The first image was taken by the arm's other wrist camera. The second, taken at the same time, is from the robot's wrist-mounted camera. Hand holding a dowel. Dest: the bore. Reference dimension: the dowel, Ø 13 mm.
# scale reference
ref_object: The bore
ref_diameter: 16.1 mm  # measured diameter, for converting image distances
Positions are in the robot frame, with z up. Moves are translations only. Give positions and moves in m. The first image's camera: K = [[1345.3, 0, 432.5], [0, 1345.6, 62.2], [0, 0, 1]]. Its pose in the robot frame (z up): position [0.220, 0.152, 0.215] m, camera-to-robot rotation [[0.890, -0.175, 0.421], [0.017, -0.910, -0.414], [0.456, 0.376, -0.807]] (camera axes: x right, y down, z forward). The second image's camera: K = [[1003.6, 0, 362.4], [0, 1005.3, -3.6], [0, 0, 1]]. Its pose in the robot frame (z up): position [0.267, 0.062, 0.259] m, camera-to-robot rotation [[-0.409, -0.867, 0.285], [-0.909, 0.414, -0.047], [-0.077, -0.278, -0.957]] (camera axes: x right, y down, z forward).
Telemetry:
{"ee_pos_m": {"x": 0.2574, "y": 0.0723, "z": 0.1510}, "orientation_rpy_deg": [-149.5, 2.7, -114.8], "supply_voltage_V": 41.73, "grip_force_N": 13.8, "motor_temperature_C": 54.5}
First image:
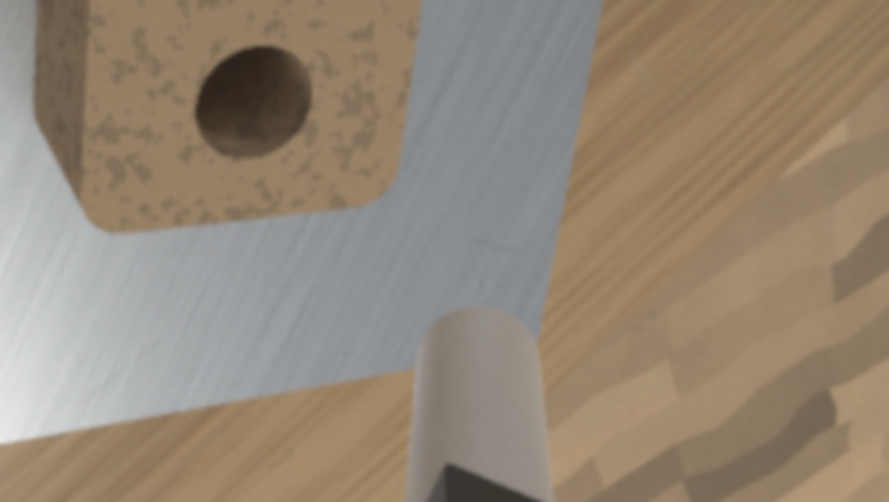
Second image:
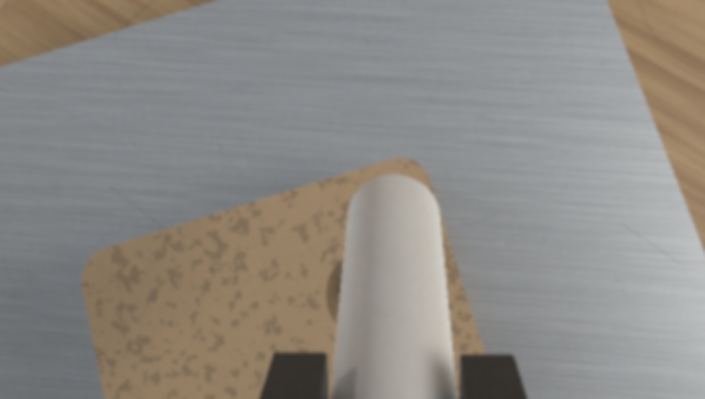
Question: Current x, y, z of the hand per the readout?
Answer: {"x": 0.2574, "y": 0.0723, "z": 0.1510}
